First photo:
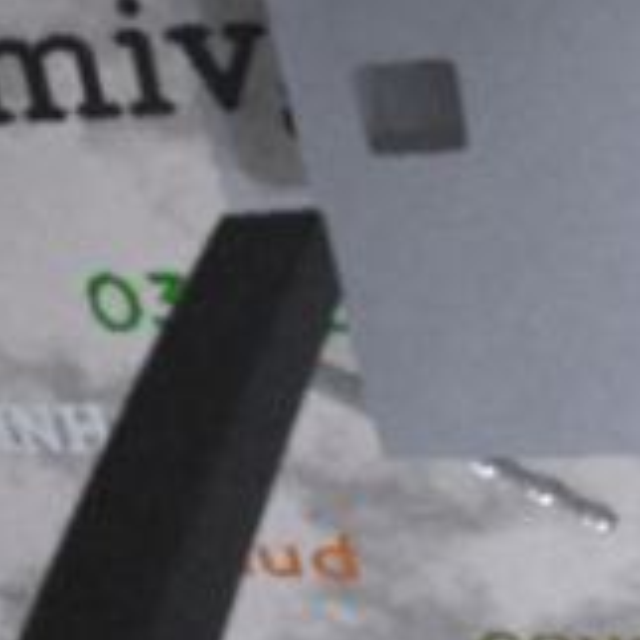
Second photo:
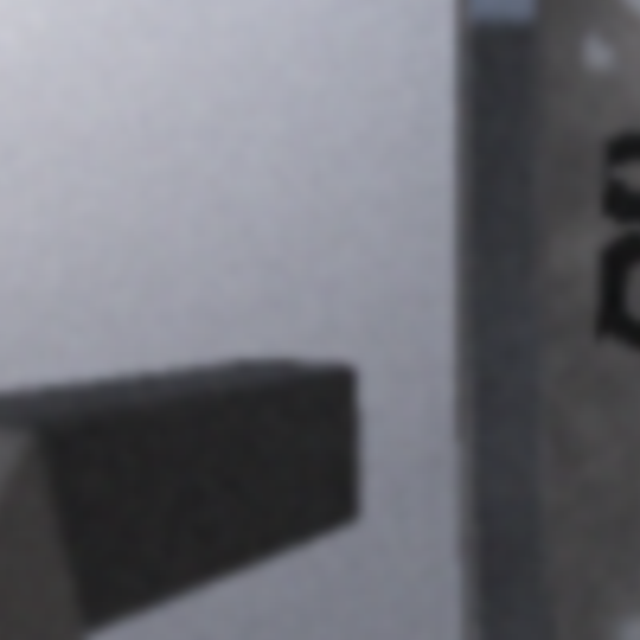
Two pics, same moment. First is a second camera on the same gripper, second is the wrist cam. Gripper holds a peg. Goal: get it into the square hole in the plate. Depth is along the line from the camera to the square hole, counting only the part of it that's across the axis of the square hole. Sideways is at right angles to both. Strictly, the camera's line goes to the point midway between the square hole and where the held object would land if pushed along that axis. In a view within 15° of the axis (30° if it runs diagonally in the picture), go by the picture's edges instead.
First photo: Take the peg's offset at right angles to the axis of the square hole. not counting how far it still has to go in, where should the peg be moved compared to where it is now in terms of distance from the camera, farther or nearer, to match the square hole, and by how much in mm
nearer, 5.6 mm

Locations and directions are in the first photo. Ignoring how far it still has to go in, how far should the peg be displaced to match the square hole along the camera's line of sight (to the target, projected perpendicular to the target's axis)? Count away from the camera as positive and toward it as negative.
-5.6 mm

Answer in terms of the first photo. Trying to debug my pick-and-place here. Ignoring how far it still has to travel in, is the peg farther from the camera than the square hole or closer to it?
Farther

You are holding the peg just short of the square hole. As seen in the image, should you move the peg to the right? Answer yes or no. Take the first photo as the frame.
Yes
